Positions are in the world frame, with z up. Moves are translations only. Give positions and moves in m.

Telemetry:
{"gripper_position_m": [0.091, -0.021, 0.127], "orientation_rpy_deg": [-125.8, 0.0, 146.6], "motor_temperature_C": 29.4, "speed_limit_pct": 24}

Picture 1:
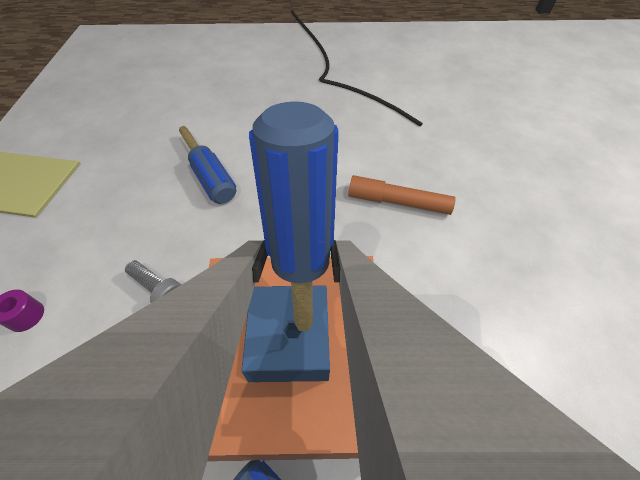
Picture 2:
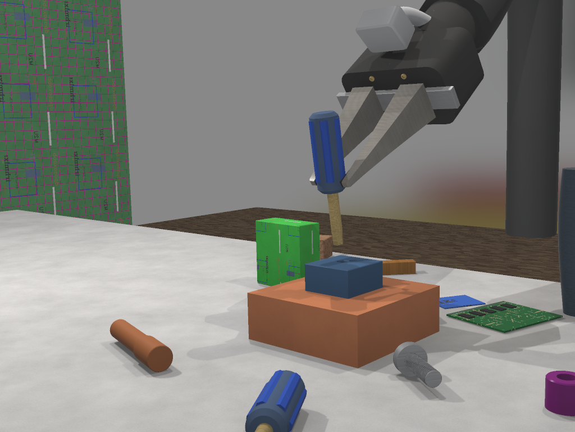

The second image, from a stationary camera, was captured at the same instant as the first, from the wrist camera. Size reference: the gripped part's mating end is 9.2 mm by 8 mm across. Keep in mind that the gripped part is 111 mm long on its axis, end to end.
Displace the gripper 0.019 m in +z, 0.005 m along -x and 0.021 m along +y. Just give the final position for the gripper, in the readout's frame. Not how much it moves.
[0.086, 0.000, 0.146]
